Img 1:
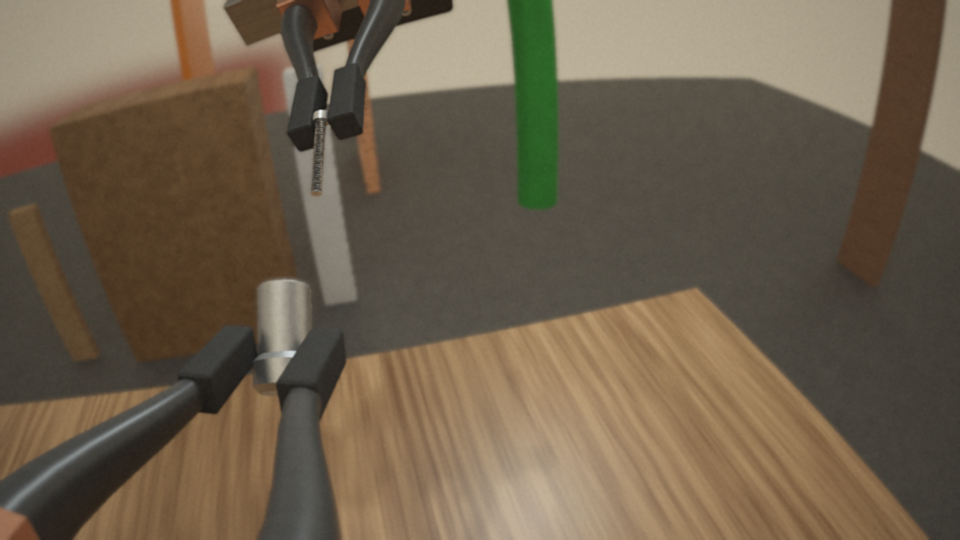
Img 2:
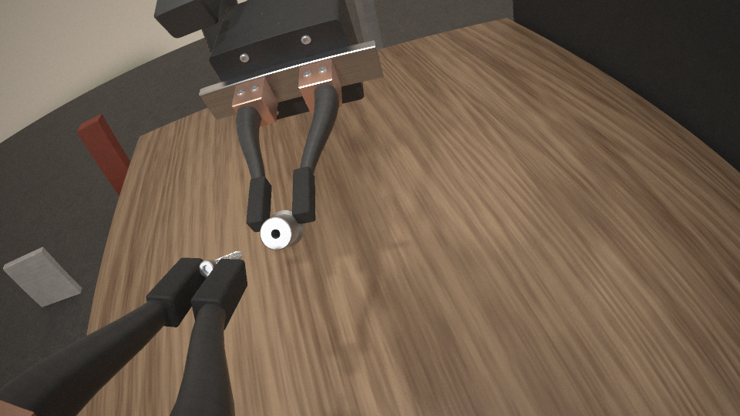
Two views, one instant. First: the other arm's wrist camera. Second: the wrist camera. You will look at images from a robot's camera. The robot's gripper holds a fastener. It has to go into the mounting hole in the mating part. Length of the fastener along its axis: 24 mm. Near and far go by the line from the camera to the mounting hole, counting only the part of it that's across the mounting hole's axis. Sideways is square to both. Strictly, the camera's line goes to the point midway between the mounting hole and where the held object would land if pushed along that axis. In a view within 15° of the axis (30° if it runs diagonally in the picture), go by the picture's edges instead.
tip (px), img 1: [316, 194]
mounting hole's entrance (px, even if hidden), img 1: [283, 287]
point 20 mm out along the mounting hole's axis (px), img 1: [284, 208]
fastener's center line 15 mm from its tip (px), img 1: [319, 141]
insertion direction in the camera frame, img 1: [0.12, 0.94, -0.32]
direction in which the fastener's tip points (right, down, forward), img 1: [0.06, 0.95, -0.31]
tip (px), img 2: [238, 255]
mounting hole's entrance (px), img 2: [275, 233]
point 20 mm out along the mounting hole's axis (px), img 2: [261, 241]
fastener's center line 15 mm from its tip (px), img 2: [219, 263]
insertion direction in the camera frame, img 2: [0.02, -0.04, 1.00]
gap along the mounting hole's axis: 24 mm
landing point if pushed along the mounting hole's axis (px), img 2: [258, 244]
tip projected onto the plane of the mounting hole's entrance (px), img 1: [317, 287]

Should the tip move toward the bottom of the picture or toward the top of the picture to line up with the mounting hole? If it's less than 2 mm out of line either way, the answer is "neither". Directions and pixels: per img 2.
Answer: neither

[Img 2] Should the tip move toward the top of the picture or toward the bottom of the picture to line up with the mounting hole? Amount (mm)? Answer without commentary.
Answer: 1 mm up

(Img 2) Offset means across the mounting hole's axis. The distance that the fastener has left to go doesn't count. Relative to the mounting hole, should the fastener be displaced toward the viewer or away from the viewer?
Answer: Toward the viewer

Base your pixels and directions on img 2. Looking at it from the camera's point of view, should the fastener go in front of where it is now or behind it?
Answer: front

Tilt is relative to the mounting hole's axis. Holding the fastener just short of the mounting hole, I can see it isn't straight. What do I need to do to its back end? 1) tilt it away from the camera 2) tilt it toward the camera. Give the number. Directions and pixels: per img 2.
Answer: 2

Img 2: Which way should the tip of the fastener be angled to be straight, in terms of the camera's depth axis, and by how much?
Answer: Away from the camera, 3°
